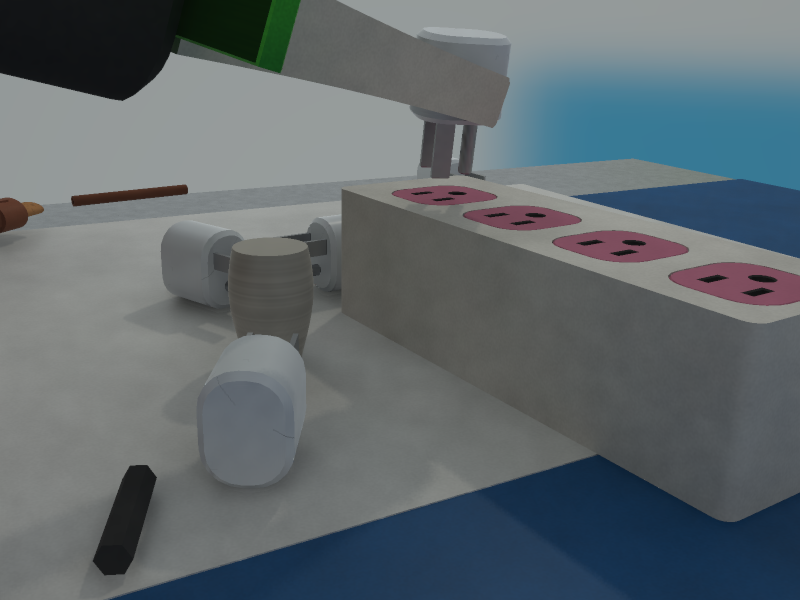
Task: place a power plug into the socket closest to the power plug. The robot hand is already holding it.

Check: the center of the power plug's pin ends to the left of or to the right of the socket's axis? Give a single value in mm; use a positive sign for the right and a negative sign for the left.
1

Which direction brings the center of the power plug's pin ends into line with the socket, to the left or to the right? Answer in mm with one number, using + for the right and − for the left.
-1

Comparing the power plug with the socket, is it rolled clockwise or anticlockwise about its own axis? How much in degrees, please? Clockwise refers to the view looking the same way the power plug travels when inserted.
clockwise, 18 degrees

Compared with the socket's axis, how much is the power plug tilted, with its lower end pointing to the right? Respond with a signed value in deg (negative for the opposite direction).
-4

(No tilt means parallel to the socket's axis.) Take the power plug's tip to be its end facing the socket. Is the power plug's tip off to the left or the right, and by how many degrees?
The left, 4°

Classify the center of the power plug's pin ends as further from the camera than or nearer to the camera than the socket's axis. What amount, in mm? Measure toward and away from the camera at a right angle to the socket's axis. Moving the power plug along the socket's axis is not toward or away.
nearer, 11 mm

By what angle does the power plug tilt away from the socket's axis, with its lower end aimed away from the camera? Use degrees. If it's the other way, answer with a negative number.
6

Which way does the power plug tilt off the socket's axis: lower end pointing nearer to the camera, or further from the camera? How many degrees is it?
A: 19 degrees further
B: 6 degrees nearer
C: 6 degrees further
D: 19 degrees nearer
C
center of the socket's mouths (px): (444, 194)
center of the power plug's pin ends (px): (448, 172)
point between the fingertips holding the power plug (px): (466, 92)
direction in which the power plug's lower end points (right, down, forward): [-0.09, 0.91, 0.41]
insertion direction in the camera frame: [-0.02, 0.95, 0.31]
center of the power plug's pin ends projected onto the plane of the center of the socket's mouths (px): (447, 201)
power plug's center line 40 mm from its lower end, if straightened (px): (452, 51)
